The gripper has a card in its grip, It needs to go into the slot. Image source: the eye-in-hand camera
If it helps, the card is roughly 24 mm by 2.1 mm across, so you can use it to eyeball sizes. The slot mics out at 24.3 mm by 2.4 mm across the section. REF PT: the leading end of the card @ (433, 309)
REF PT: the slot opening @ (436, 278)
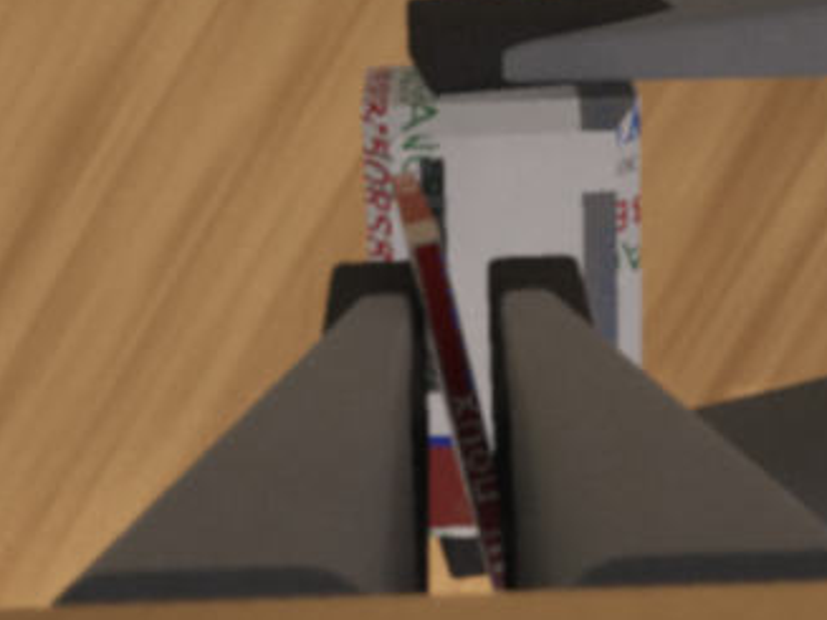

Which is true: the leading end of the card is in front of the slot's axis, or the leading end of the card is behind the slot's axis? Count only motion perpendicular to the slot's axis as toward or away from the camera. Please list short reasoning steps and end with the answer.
Leading end at (433, 309), slot at (436, 278)
Gap along the axis ≈ 18.0 mm
Pushed straight in, it lands at (433, 231)
Its miss has a component of 46.8 px toward the viewer
Scale that way ≈ 9.78 px/mm
Offset = 46.8 / 9.78 = 4.8 mm
=> In front
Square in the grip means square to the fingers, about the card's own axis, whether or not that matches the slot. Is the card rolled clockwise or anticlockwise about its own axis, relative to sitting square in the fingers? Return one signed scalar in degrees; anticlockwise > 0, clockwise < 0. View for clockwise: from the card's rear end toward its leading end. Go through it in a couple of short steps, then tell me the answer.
Across its leading end, its midline runs from (421, 312) to (445, 306)
Square in the fingers, that would run from (421, 310) to (446, 309)
So it's rolled about 11° anticlockwise
=> 11
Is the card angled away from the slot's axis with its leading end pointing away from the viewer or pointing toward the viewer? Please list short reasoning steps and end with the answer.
Leading end at (433, 309)
30 mm back along its center line: (464, 409)
If it were straight, that would be at (434, 494)
The difference has a component of 80.0 px toward the viewer
At about 13.48 px/mm, that's 80.0 / 13.48 = 5.9 mm
Its rear end leans asin(5.9 / 30) = 11° that way, so its leading end points away from the viewer
=> Away
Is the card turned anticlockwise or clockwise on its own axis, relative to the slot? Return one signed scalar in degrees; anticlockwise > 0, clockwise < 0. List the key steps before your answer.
Across its leading end, its midline runs from (421, 312) to (445, 306)
Matched to the slot, that would run from (421, 310) to (446, 309)
So it's rolled about 11° anticlockwise
=> 11
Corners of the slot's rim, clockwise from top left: (418, 158), (444, 157), (453, 393), (428, 393)
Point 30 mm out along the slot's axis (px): (437, 429)
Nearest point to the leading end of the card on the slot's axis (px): (437, 361)
